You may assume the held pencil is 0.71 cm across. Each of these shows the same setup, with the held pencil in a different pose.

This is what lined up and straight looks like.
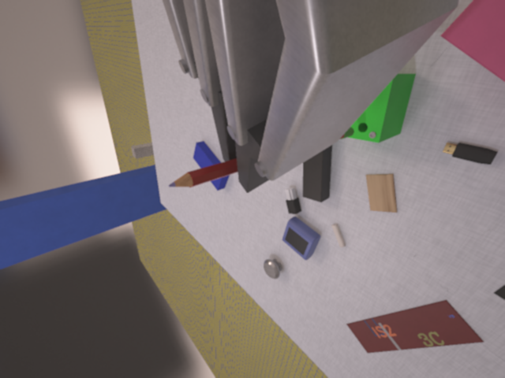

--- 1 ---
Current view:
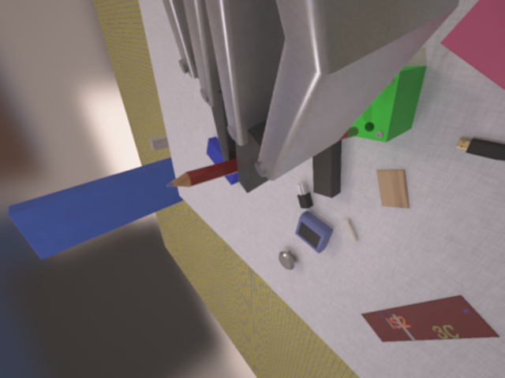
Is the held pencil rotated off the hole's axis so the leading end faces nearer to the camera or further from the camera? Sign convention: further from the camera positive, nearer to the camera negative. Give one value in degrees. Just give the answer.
3.2

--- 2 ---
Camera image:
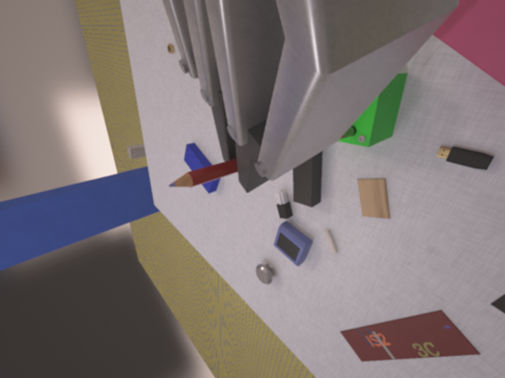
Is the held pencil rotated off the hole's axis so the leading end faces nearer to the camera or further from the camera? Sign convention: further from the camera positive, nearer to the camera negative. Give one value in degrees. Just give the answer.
-0.3

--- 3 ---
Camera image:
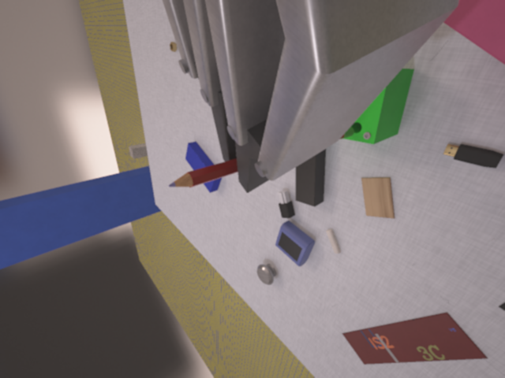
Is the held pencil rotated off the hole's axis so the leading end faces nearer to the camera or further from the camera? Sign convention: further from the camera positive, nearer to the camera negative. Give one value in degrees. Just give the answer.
0.0

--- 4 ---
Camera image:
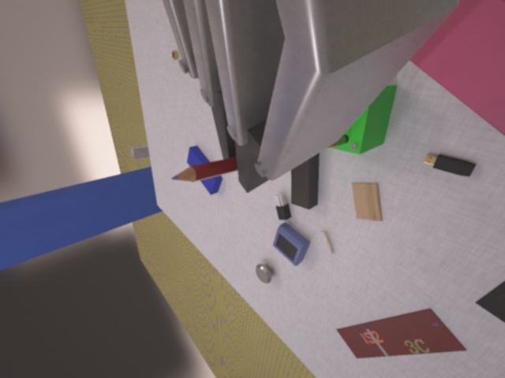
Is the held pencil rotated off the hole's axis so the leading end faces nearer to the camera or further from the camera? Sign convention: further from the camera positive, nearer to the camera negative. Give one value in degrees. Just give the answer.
5.0

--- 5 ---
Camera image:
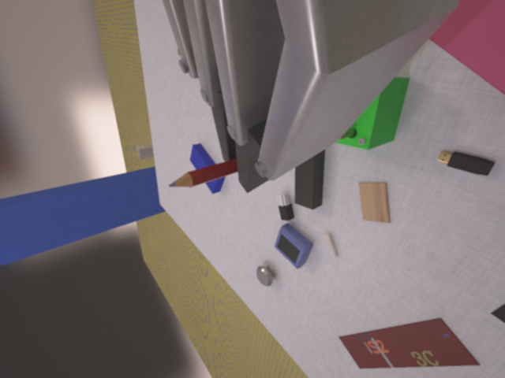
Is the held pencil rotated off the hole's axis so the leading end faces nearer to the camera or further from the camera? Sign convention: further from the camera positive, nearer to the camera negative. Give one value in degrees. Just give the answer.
1.2

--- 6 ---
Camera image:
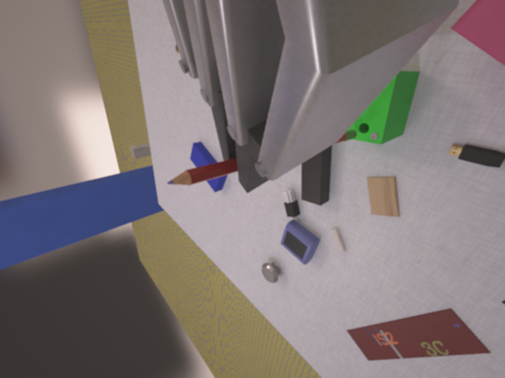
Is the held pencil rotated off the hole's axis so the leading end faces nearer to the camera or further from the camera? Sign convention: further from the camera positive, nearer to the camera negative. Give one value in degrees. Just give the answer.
-0.9
